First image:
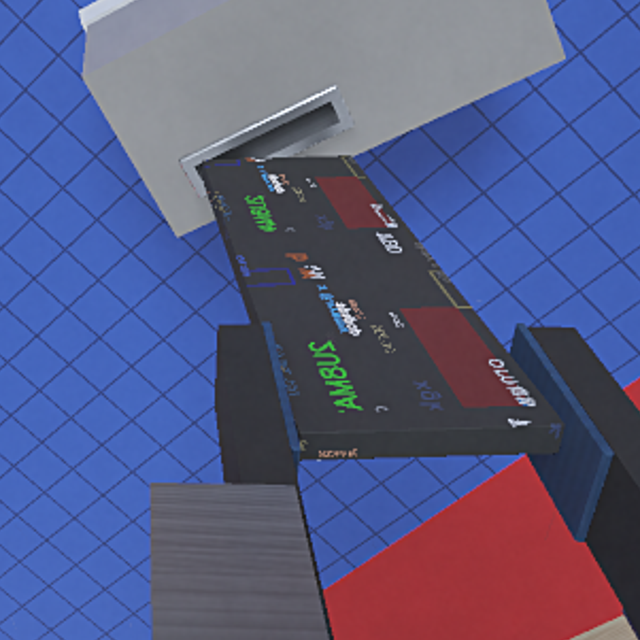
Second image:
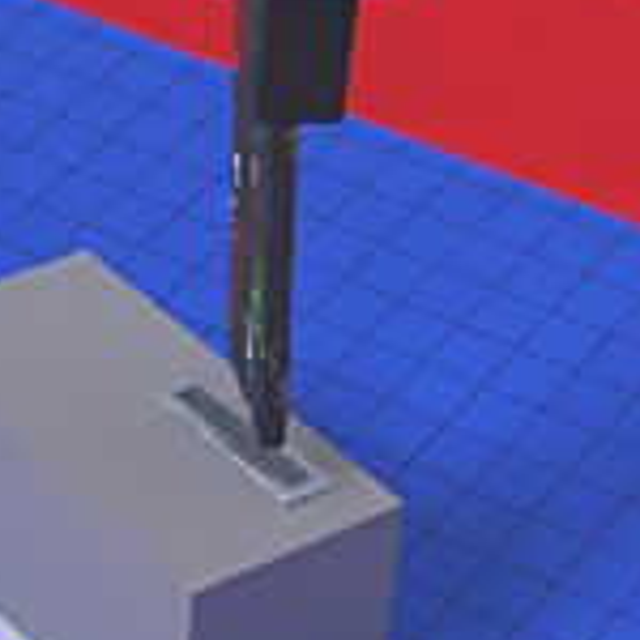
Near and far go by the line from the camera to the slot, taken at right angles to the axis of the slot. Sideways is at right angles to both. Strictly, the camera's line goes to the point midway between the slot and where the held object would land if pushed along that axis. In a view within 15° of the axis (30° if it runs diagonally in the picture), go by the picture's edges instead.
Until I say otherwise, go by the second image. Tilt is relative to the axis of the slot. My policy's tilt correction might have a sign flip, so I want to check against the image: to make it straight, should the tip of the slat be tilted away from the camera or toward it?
The tip should be tilted away from the camera.
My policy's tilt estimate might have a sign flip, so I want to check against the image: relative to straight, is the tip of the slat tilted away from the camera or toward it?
The tip is tilted toward the camera.
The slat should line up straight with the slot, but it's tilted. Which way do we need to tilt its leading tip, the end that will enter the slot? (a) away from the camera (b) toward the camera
a
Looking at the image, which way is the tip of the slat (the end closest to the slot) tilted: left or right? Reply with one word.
right
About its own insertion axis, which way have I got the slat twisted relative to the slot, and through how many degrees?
Clockwise, through 28 degrees.
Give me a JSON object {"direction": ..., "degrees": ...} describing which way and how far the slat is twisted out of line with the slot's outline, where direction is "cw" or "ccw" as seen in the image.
{"direction": "cw", "degrees": 28}
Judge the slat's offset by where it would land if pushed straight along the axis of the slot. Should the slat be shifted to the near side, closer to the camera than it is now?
Yes
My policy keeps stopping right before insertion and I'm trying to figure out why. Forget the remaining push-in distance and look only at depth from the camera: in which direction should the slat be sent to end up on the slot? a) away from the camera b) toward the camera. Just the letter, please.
b
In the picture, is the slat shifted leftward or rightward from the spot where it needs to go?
It's shifted rightward.
